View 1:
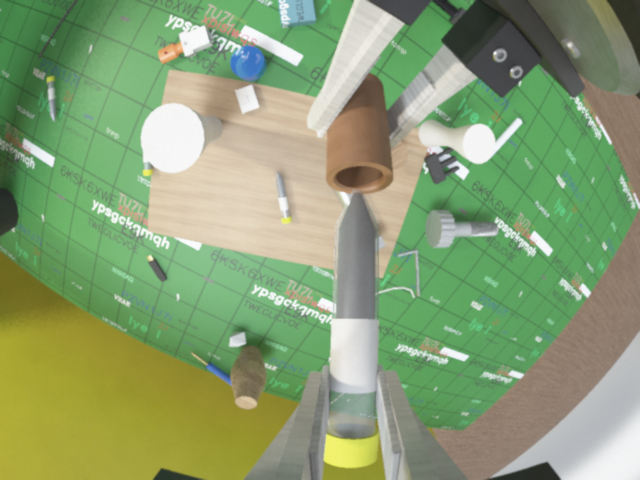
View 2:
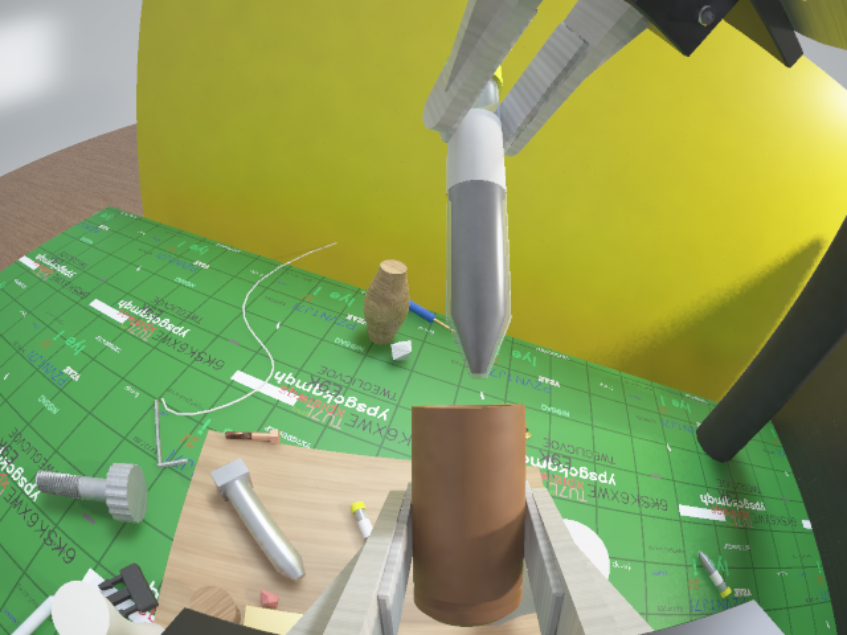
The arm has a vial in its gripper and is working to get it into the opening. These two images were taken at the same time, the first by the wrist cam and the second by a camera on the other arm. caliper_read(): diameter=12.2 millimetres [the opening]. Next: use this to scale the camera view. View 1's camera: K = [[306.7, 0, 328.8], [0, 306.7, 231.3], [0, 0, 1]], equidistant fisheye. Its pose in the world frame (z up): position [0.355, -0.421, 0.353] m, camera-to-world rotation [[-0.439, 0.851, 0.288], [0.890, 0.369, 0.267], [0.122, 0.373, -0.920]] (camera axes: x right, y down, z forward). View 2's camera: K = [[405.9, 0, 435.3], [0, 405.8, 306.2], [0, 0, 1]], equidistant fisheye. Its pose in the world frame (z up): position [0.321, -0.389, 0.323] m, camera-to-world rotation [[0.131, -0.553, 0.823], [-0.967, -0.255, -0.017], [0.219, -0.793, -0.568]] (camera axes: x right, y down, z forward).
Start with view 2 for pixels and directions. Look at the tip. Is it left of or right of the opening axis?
right

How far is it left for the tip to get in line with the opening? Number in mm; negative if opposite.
1.6

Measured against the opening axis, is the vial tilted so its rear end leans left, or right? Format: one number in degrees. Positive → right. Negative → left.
1

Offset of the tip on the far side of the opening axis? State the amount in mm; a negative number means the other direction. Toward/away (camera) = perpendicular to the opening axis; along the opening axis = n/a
-0.9
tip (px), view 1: [357, 191]
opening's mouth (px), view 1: [359, 179]
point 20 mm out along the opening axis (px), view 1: [361, 256]
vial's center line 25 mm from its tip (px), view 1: [355, 295]
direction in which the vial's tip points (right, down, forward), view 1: [0.04, -0.95, 0.32]
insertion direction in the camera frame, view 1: [0.01, -0.95, 0.33]
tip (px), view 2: [478, 378]
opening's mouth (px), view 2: [468, 406]
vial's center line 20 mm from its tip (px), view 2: [477, 251]
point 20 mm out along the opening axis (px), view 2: [466, 277]
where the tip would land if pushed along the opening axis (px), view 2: [478, 406]
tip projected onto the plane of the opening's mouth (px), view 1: [356, 176]
